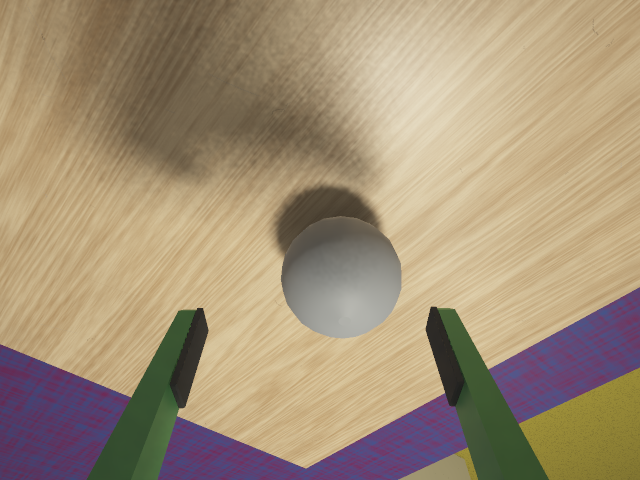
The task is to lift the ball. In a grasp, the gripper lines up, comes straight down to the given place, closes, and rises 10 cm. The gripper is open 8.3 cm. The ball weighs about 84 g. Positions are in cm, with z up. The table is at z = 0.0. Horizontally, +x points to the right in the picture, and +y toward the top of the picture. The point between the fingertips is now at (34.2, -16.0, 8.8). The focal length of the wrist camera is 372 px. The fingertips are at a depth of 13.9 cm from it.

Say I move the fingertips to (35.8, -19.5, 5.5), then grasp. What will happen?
It slips out of the fingers as they lift.

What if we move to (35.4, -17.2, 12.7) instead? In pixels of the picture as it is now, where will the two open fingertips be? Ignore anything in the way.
(220, 441) and (489, 439)

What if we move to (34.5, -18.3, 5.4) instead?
(236, 299) and (407, 298)

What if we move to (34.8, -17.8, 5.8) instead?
(241, 297) and (418, 297)

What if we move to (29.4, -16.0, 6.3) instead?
(107, 275) and (301, 274)

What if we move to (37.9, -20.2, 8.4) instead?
(308, 377) and (492, 376)

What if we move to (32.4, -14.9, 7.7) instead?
(161, 277) and (378, 276)

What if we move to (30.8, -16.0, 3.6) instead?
(162, 240) and (332, 239)

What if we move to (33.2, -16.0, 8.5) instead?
(180, 313) and (398, 312)
